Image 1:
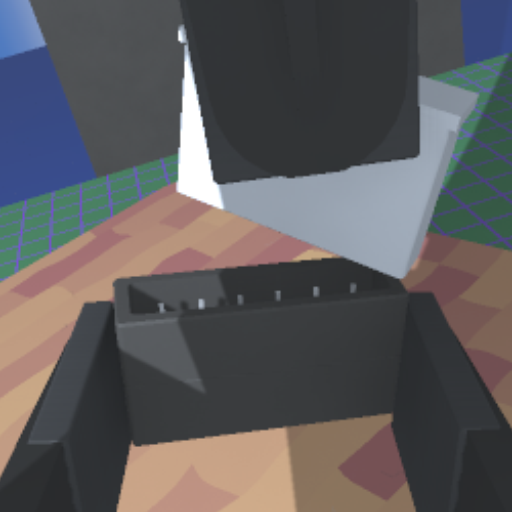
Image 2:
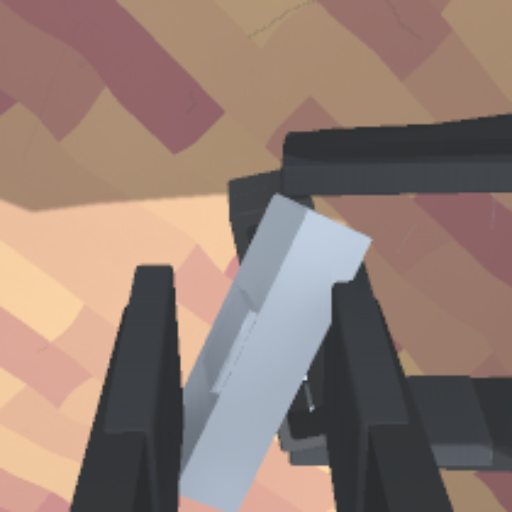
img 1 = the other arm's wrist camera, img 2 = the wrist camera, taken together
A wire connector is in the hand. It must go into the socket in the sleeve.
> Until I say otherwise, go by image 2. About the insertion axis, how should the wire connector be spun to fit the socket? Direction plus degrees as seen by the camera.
CCW 38°
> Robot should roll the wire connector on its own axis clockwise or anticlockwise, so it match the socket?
anticlockwise
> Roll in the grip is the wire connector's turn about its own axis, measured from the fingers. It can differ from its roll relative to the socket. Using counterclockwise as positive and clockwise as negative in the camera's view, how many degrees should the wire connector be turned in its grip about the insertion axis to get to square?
+27°
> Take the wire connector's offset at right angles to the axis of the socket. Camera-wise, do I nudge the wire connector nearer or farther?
farther
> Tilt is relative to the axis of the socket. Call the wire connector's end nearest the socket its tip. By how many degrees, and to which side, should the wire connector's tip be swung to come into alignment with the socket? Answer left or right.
6 degrees, right
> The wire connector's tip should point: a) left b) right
b
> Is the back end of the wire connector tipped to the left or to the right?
right
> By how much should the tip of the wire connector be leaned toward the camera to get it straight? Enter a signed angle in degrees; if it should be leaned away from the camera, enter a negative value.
7°
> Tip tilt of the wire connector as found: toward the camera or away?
As found, the tip is tilted 7° away from the camera.
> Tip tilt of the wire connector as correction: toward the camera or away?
As correction, the tip should be tilted 7° toward the camera.
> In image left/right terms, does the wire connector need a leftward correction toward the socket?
No
